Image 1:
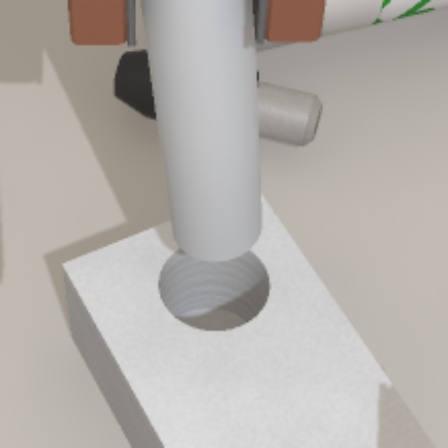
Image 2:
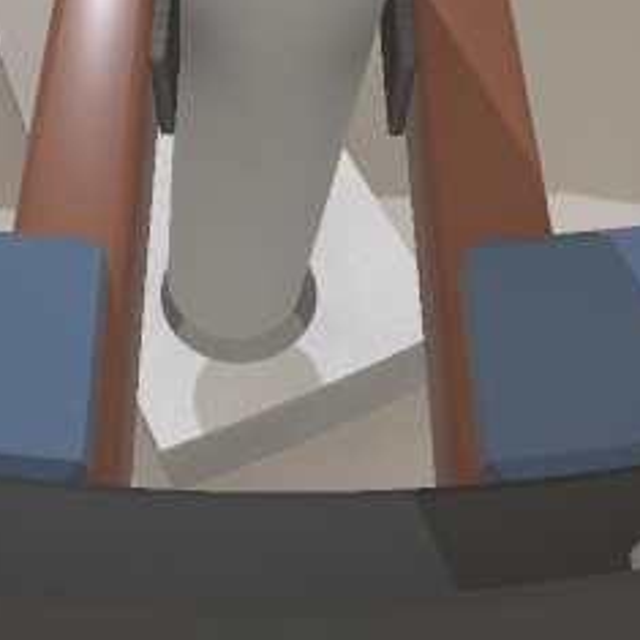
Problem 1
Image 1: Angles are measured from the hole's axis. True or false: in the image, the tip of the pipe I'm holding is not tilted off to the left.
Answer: True
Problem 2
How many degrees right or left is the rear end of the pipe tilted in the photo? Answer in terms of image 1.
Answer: 5.2° left.
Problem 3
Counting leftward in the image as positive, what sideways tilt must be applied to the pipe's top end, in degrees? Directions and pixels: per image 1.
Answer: -5.2°
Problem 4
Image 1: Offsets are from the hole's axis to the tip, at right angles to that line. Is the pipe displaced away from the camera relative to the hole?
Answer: Yes
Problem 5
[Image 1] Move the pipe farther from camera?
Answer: No
